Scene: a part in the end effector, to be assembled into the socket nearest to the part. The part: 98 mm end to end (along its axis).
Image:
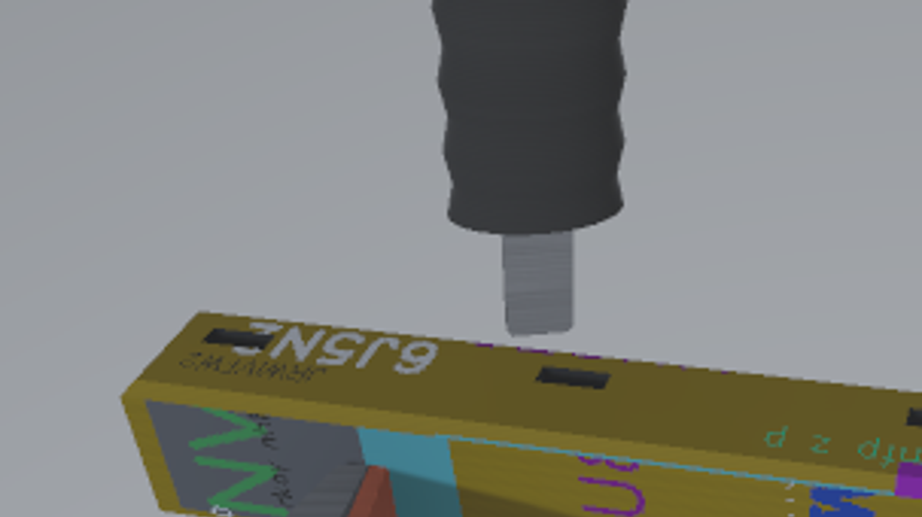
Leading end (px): (539, 329)
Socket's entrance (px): (573, 377)
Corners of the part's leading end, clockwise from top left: (510, 326), (566, 321), (568, 331), (512, 337)
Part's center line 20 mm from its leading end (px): (535, 166)
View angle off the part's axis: 49°
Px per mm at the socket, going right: 9.7
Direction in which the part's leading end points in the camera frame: [-0.06, 0.75, 0.65]
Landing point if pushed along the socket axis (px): (547, 381)
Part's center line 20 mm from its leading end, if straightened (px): (515, 154)
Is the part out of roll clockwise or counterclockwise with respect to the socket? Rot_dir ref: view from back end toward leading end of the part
Counterclockwise
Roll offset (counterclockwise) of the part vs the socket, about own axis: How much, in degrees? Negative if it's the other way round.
26
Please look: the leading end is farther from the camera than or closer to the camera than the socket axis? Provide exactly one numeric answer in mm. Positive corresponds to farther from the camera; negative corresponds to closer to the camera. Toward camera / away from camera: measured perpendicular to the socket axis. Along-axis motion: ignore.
-0.1
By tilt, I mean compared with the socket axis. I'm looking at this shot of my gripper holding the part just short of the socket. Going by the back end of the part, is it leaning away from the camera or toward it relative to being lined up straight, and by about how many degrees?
Toward the camera, 7°
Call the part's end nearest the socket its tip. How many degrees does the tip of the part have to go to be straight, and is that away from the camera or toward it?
7°, toward the camera
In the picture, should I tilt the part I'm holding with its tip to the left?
No
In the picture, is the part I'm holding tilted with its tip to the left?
Yes
